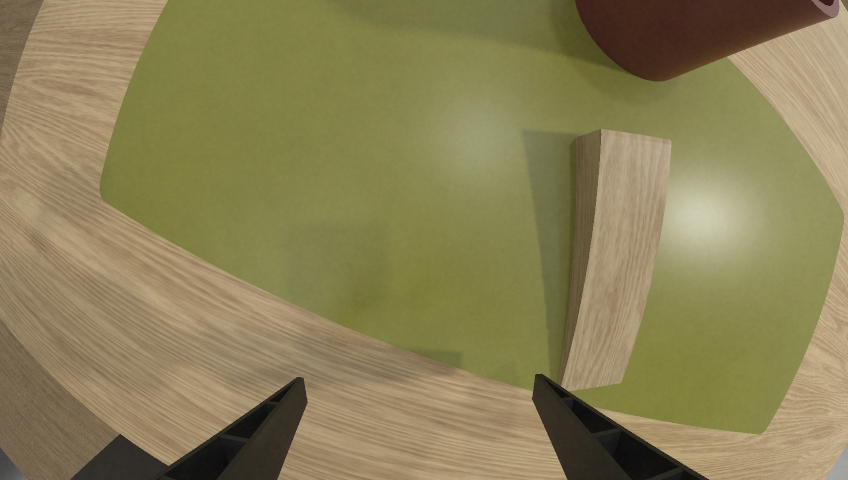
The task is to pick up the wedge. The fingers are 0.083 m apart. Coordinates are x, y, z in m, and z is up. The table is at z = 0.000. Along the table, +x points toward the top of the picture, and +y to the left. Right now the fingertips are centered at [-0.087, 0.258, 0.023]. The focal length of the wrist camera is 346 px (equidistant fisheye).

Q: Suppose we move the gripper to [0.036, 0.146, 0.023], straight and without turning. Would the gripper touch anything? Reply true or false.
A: false
